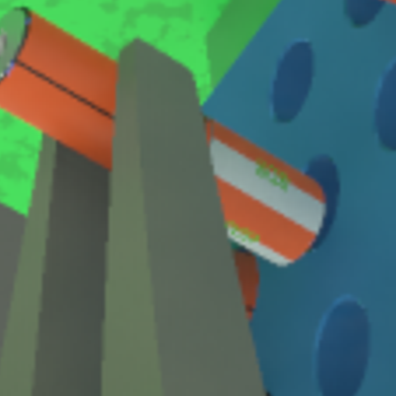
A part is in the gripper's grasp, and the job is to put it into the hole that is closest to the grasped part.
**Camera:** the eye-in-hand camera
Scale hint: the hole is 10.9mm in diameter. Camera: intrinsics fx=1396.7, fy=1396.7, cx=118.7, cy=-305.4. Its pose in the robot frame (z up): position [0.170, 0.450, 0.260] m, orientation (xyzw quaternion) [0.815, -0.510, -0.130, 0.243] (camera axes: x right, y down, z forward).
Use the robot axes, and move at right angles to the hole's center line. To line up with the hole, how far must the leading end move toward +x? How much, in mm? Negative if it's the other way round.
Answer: 0
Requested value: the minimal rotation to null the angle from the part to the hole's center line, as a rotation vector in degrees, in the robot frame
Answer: [2, 0, 13]
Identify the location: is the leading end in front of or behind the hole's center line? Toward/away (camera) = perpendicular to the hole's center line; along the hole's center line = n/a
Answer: In front
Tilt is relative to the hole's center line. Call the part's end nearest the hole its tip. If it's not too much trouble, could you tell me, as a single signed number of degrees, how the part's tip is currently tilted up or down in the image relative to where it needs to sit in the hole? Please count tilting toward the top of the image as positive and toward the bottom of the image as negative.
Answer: -11°
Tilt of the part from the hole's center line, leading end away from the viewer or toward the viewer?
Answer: Away
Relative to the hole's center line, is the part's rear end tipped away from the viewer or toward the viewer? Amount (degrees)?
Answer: Toward, 8°
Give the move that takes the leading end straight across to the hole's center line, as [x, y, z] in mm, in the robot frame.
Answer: [-0.2, 0.0, -3.8]
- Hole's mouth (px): (313, 202)
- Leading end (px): (295, 221)
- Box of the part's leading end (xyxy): [266, 180, 325, 263]
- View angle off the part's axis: 54°
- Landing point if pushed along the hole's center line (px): (318, 228)
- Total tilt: 13°
